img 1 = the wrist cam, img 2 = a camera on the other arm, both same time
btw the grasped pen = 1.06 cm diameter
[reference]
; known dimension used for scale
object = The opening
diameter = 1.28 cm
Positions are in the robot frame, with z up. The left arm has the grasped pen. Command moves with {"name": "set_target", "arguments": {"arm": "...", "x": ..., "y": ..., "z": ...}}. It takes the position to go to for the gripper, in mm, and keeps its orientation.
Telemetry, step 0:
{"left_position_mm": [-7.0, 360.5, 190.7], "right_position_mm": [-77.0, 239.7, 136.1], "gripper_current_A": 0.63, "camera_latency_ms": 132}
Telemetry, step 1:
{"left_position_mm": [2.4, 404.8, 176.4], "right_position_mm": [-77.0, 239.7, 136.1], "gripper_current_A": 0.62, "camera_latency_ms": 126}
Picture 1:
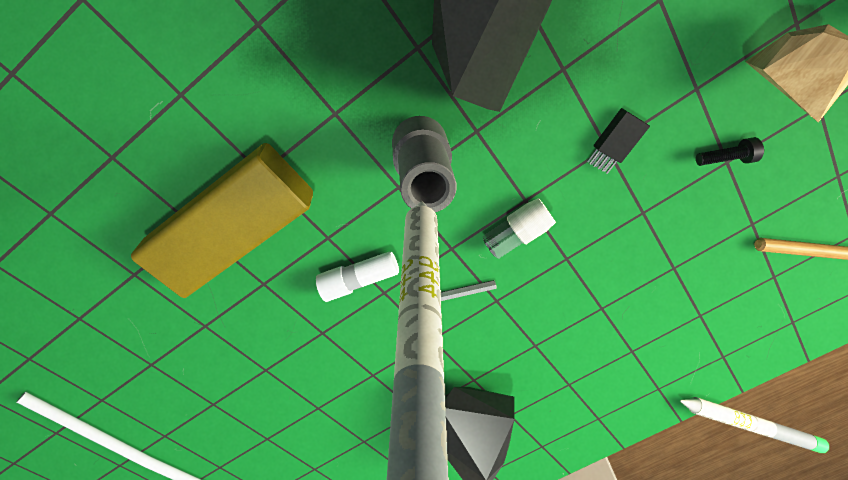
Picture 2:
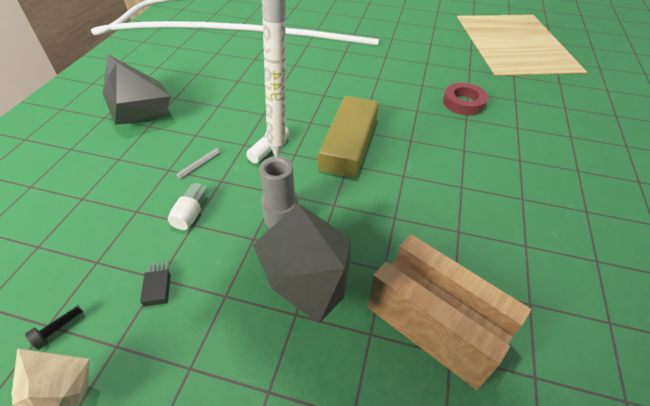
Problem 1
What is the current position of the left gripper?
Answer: [2.4, 404.8, 176.4]
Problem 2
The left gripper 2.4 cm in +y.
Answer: {"name": "set_target", "arguments": {"arm": "left", "x": 2.4, "y": 428.8, "z": 176.4}}
